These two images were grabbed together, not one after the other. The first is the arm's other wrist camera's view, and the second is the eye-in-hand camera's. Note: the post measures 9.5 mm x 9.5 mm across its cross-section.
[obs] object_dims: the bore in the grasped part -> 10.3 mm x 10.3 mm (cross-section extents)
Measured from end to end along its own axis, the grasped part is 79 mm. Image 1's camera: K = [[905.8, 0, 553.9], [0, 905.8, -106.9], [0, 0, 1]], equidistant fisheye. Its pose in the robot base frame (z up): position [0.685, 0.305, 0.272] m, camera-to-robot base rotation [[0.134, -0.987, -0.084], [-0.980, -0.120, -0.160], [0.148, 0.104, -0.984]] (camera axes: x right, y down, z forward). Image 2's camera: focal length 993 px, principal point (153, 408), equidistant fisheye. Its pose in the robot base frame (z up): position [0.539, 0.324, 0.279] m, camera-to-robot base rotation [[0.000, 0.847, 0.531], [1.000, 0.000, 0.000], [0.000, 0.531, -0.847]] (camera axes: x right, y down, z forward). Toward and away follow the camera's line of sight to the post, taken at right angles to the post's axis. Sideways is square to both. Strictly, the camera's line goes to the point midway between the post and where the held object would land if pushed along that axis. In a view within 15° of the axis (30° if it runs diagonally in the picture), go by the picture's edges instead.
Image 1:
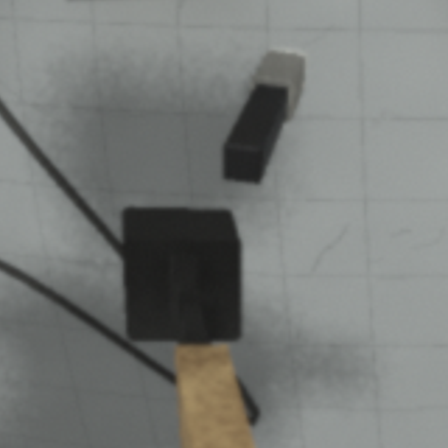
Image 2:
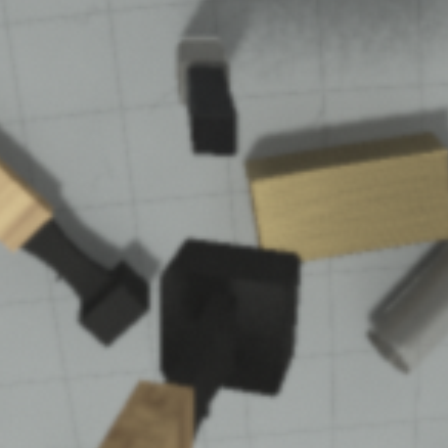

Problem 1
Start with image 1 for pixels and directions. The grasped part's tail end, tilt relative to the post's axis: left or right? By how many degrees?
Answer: right, 16°
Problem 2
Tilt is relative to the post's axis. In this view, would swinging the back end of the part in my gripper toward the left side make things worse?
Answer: No
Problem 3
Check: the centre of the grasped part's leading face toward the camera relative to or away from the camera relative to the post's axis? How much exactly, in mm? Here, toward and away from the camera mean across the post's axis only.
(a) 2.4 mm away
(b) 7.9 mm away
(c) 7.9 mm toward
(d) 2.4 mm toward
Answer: c
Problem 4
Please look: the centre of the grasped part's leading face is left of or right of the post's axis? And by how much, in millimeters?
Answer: left, 3.7 mm
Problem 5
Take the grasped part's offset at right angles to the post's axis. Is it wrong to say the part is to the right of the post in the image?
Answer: Yes
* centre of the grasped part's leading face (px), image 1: (177, 256)
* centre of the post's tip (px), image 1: (241, 165)
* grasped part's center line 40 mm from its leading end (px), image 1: (203, 398)
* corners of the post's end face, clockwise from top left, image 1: (225, 147), (258, 152), (257, 182), (224, 178)
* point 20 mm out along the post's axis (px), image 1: (225, 201)
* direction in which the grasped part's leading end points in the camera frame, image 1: [-0.44, -0.10, 0.89]
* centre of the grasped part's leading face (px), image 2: (239, 298)
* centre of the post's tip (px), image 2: (215, 135)
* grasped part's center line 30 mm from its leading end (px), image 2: (187, 399)
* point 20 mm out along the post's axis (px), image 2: (221, 164)
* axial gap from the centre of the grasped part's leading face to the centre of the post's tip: 60.8 mm
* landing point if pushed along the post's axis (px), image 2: (217, 174)
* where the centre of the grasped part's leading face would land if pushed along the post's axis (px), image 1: (240, 130)
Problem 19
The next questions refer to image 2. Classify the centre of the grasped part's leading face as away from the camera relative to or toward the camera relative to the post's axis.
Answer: away
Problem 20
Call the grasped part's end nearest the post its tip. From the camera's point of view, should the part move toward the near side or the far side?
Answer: Toward the near side.
